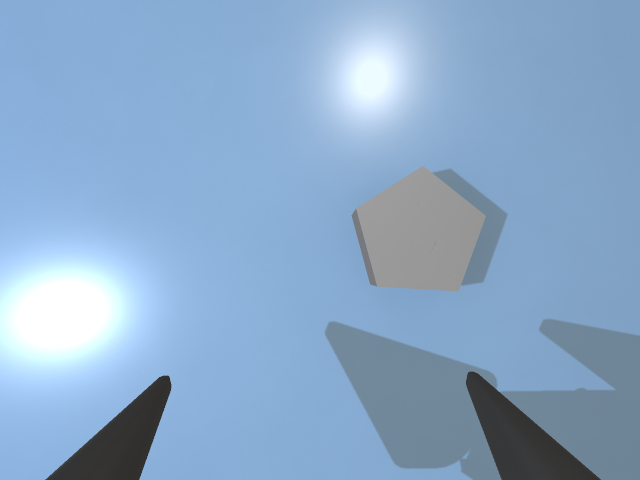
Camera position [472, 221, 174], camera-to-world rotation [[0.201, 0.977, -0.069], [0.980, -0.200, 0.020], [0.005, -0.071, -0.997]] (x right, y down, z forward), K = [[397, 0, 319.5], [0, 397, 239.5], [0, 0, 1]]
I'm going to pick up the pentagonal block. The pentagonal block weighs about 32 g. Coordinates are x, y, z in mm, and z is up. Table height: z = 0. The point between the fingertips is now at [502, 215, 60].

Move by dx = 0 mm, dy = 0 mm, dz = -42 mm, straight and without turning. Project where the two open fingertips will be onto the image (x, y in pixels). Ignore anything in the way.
[211, 350] and [425, 348]

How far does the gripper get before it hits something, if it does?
All the way

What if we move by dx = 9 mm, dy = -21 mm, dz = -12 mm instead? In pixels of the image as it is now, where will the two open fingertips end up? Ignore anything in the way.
[123, 413] and [393, 409]

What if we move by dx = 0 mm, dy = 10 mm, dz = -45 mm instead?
[237, 343] and [447, 341]

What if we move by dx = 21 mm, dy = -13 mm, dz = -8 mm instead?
[150, 452] and [429, 448]
